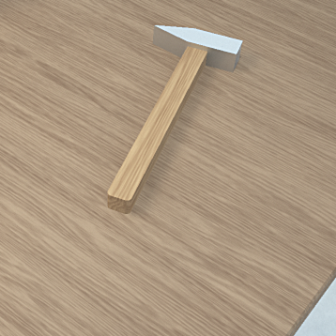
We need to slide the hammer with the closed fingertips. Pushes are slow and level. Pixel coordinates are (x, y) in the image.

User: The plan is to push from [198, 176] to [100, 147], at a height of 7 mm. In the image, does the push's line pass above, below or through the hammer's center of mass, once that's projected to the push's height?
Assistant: Below it

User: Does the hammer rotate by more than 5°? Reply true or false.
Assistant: true
